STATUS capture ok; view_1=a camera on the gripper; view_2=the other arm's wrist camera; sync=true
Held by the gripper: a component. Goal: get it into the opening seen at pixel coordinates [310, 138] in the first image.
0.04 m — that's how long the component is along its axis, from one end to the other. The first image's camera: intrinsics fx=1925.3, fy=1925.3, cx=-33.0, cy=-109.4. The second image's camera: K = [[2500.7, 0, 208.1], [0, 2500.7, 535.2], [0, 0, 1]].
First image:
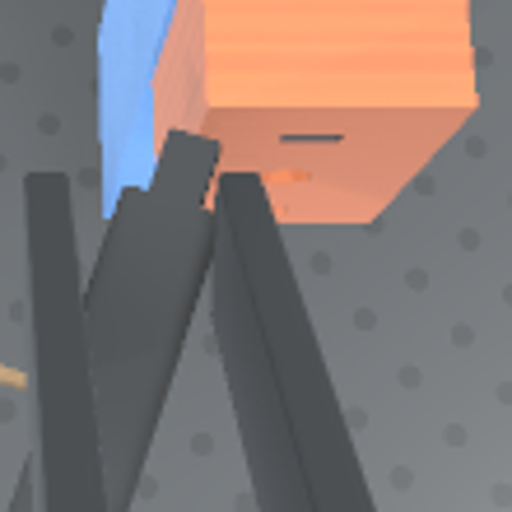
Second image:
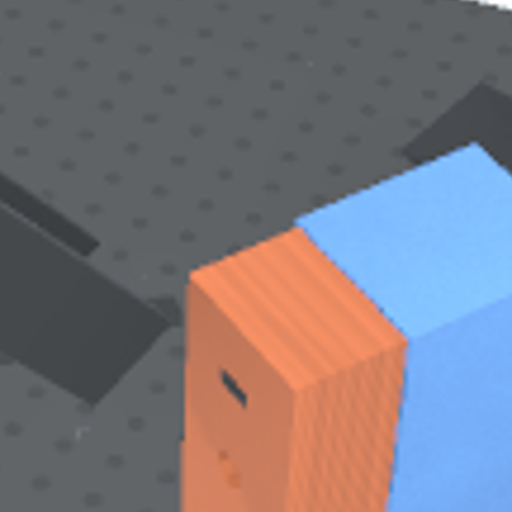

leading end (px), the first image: [196, 137]
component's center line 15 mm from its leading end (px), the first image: [139, 304]
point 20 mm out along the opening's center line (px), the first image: [326, 374]
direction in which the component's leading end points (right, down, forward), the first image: [0.35, -0.86, 0.37]
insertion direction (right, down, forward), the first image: [0.00, -0.93, 0.37]
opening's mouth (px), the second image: [233, 387]
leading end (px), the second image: [178, 311]
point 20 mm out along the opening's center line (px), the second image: [86, 453]
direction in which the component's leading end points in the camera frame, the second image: [0.98, -0.12, 0.18]
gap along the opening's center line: 1.0 mm
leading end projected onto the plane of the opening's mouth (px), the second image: [185, 308]
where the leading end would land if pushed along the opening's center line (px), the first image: [195, 126]

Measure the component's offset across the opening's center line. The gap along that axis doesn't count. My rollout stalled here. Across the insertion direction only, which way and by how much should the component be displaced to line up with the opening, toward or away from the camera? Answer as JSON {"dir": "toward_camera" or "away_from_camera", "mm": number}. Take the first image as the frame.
{"dir": "away_from_camera", "mm": 5.7}

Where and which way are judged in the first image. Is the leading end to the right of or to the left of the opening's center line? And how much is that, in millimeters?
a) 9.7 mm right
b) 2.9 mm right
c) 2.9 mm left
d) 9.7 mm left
d

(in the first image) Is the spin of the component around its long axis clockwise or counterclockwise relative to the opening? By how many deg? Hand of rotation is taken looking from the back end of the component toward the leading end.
Unclear from this view: probably between 2.0° counterclockwise and 39.0° counterclockwise. A closer look or another angle would help.

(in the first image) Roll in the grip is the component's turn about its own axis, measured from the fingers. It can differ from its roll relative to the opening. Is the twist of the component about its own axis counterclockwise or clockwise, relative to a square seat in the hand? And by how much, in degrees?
Can't tell exactly from this view: probably between 8.0° counterclockwise and 45.0° counterclockwise. I'd look again from closer, or from another side.

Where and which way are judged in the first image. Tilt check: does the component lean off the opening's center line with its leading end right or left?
right

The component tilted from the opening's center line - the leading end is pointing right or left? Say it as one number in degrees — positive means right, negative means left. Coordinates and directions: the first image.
20.2

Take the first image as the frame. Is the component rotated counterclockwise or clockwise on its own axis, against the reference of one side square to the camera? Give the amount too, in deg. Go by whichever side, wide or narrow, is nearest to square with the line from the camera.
Can't tell exactly from this view: probably between 0.0° and 40.0° counterclockwise. A closer look or another angle would help.

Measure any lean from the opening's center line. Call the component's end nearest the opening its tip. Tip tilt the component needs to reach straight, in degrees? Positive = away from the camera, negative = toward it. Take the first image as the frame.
-5.1°

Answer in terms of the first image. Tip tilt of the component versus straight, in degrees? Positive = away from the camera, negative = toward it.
+5.1°
